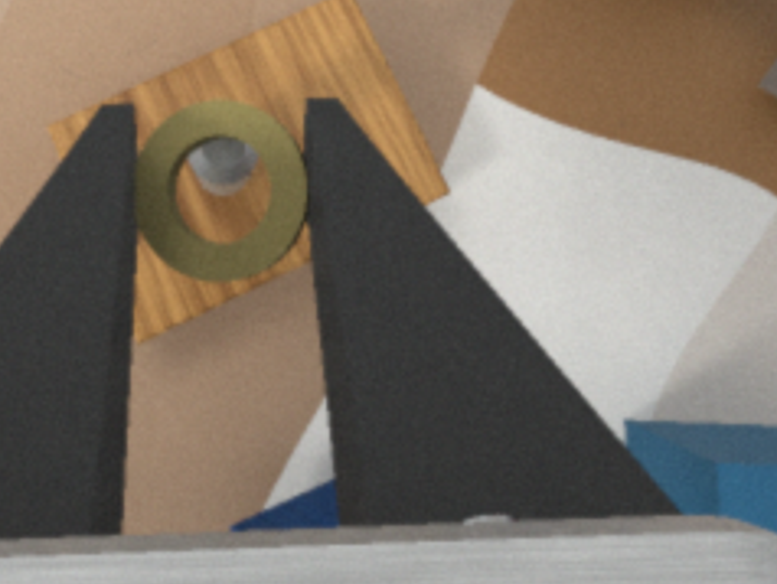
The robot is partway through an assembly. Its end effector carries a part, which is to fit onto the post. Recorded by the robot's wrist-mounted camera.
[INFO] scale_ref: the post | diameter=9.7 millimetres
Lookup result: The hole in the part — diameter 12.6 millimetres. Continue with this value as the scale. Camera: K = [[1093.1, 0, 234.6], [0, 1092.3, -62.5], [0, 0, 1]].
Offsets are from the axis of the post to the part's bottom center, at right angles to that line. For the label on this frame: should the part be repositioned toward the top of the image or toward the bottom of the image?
Top

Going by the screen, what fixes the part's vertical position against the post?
Bring it higher

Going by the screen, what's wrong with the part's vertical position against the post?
It's low

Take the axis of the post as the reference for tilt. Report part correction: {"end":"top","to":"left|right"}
{"end":"top","to":"right"}
